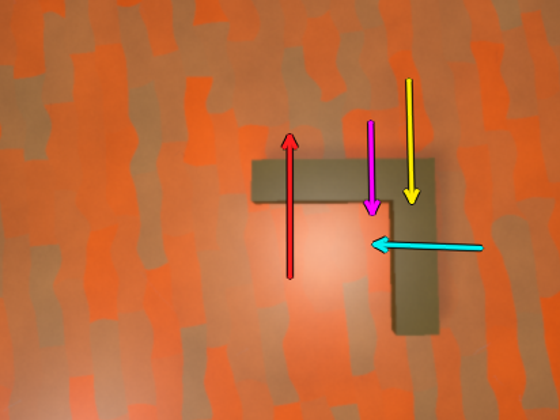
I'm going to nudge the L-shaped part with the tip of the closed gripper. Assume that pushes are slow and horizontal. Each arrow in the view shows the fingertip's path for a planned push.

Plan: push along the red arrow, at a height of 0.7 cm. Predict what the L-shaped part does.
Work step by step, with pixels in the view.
The push goes from (290, 276) to (289, 136).
In the view, it goes mostly up.
The center of mass is at (371, 216).
The push's line passes left of the center of mass.
Pushing up, left of the center of mass, turns it clockwise.
Answer: It slides, and turns clockwise by about 35° (seen from above).
